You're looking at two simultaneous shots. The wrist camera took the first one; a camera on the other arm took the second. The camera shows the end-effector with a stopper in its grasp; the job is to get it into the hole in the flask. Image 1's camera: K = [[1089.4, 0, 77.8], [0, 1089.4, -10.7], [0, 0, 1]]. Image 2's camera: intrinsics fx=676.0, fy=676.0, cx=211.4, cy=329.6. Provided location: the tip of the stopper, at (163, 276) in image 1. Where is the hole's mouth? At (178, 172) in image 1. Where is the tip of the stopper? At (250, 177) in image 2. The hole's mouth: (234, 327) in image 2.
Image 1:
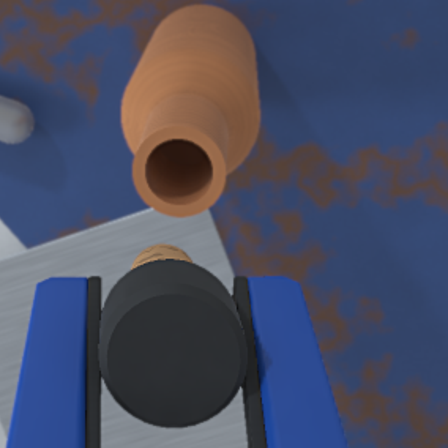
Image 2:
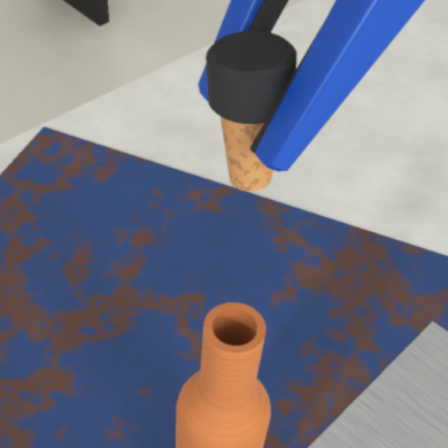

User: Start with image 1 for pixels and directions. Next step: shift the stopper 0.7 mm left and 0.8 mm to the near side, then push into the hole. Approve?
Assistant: Not yet. That move goes the wrong way. Swing the stopper's back end 5.6 deg left and 4.0 deg to the far side, pivoting on its tip. Shift the stopper 0.7 mm left and 0.8 mm to the far side. Then guide it straight in.

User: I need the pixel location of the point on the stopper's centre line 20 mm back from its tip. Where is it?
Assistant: (169, 326)

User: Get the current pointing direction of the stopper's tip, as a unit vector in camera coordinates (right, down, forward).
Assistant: [0.04, -0.06, 1.00]

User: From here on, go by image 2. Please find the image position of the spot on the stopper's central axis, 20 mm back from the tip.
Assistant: (251, 99)

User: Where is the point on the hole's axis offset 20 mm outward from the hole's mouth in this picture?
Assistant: (240, 284)

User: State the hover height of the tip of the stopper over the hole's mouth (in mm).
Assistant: 57.5 mm

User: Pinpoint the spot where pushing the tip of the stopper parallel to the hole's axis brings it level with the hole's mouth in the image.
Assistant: (231, 325)

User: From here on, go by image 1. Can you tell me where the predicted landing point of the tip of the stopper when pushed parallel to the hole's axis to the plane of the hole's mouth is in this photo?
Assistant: (183, 169)
